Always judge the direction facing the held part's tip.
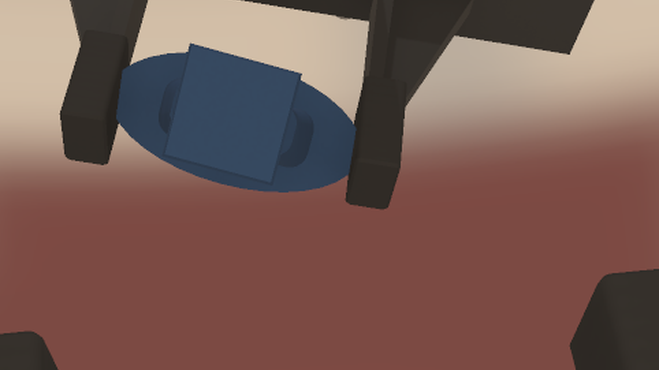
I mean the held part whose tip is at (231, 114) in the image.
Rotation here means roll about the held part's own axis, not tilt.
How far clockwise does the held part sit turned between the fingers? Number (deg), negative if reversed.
+6
